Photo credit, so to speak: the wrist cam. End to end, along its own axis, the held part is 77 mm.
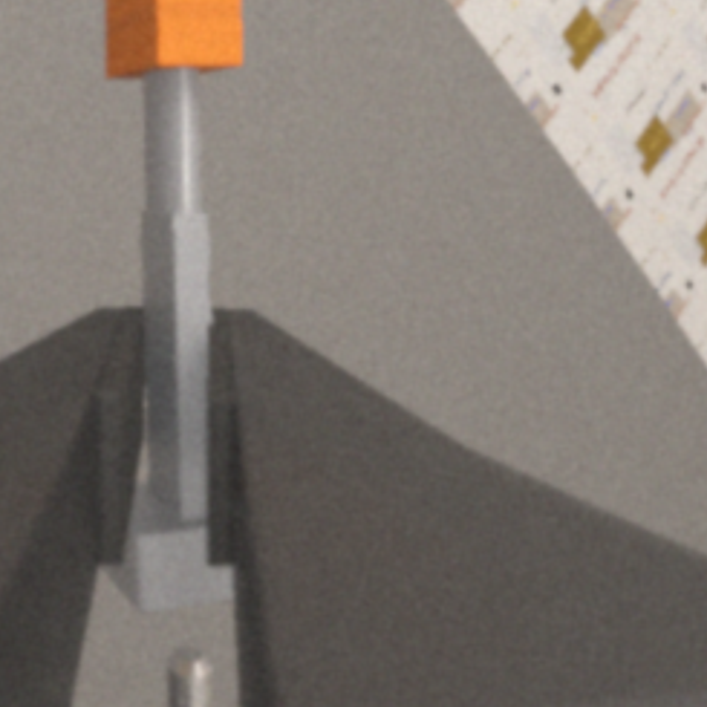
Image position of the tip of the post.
(189, 653)

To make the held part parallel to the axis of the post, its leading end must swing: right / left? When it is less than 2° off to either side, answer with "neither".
neither

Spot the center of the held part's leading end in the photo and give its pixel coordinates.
(182, 576)

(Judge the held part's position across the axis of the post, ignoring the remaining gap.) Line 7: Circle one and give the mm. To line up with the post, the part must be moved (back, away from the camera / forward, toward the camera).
Forward, toward the camera, 1.4 mm

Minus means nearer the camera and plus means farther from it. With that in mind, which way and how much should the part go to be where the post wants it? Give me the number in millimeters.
-1.4 mm

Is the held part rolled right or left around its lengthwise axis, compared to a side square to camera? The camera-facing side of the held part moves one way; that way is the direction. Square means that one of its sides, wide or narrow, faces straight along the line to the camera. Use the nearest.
right

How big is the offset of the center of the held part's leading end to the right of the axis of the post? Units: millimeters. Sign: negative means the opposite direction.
-0.6

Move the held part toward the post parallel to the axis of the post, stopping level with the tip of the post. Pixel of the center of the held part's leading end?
(184, 648)

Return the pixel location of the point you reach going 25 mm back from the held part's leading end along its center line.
(176, 360)

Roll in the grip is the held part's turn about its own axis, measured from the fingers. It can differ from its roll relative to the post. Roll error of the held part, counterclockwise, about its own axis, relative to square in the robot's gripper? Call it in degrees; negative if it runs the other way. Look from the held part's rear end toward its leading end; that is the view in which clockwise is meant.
21
